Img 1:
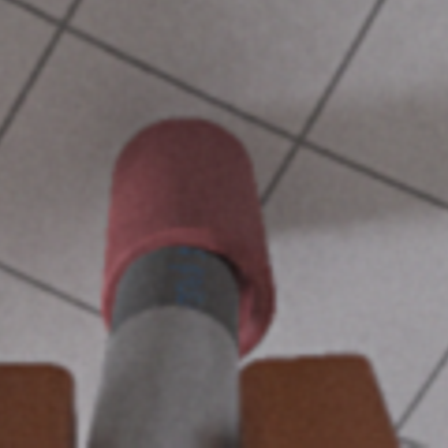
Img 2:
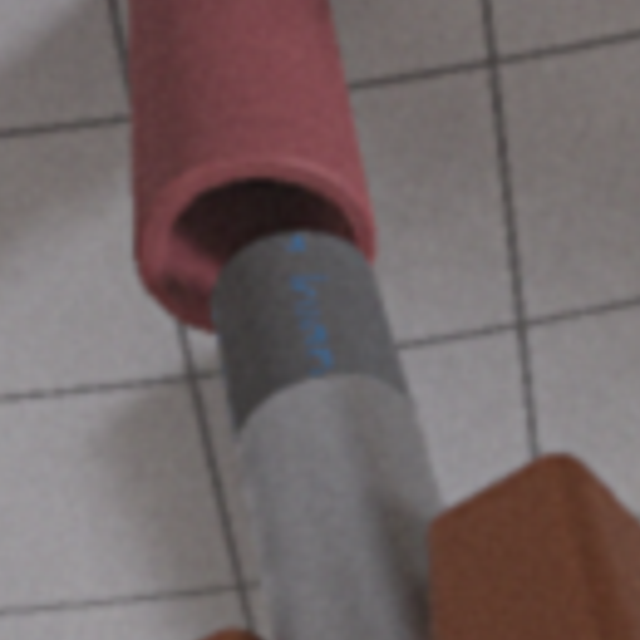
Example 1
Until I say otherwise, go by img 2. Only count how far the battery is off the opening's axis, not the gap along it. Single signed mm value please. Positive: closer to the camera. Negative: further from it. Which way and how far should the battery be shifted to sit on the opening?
1.3
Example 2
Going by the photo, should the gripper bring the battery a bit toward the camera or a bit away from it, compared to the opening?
A bit toward the camera, 1.3 mm.
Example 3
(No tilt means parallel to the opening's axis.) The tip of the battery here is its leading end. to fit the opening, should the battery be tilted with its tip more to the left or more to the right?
right
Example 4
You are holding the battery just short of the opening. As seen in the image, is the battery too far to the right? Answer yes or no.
Yes
